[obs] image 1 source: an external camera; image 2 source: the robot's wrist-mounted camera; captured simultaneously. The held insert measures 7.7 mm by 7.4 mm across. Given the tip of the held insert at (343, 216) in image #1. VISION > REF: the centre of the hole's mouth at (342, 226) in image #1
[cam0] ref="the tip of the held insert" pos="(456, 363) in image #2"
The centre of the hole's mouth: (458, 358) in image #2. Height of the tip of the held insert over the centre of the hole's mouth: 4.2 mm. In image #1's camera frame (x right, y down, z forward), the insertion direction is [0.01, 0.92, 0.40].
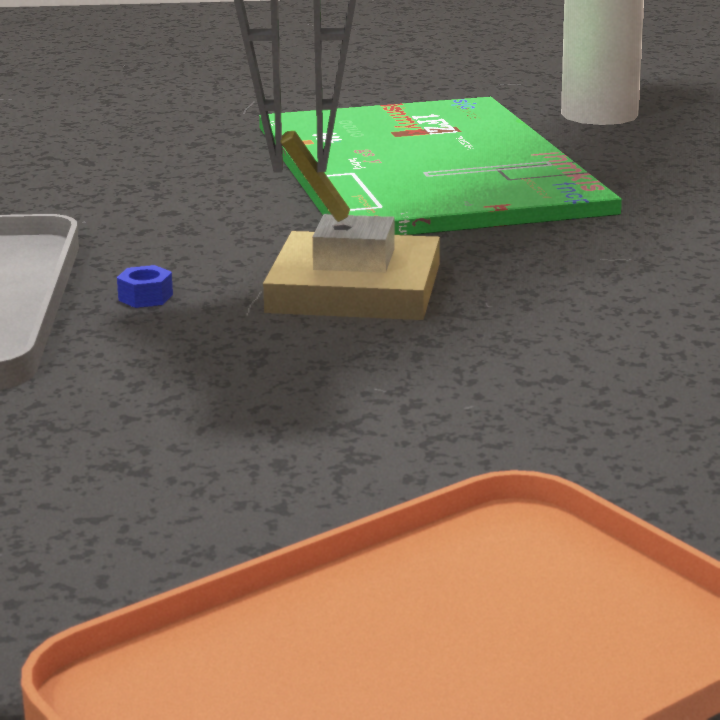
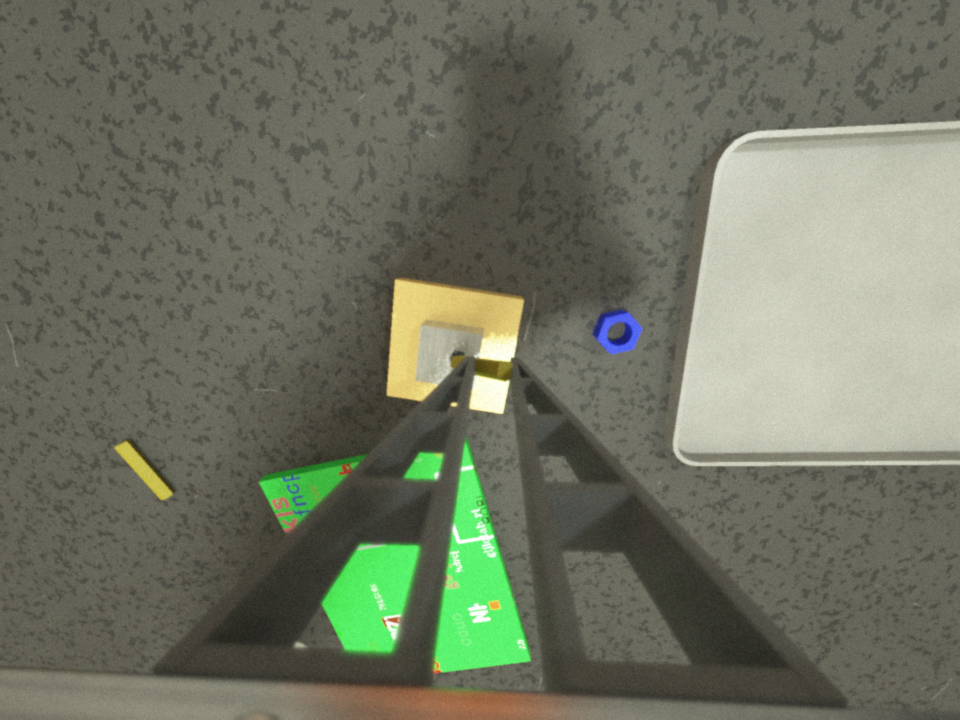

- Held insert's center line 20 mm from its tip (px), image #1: (317, 179)
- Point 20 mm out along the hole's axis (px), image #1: (341, 179)
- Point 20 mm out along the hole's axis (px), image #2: (453, 372)
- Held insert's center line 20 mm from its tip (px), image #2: (476, 366)
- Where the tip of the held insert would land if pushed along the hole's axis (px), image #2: (457, 360)
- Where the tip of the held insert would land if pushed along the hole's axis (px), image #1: (343, 226)
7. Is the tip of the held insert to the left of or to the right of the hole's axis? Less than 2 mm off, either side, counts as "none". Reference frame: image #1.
none
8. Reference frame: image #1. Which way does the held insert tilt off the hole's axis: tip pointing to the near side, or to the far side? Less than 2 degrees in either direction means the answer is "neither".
Far side
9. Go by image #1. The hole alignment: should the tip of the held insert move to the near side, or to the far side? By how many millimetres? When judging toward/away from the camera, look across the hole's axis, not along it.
1 mm to the near side
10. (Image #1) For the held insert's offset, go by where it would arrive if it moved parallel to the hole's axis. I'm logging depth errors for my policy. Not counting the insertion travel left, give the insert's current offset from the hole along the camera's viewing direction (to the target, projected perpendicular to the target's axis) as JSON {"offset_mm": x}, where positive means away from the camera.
{"offset_mm": 1}
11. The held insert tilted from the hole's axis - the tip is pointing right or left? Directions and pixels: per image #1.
Right
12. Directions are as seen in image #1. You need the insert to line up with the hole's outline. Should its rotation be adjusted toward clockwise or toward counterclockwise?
It should be adjusted toward clockwise.
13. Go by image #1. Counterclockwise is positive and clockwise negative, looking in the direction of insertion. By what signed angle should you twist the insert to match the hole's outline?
-8°
